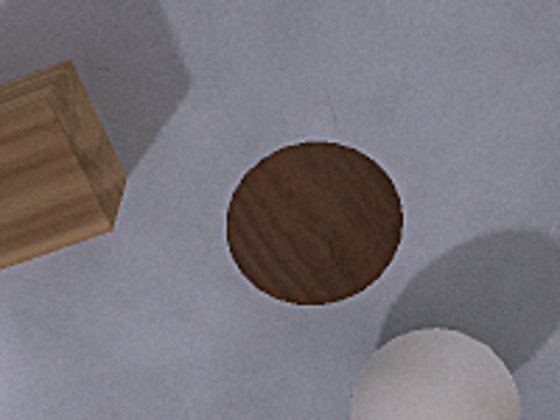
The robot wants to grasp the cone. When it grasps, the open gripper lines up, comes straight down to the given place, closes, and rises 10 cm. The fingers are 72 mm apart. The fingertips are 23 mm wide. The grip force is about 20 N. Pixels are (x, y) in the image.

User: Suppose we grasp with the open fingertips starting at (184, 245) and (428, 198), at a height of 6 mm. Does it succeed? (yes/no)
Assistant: no
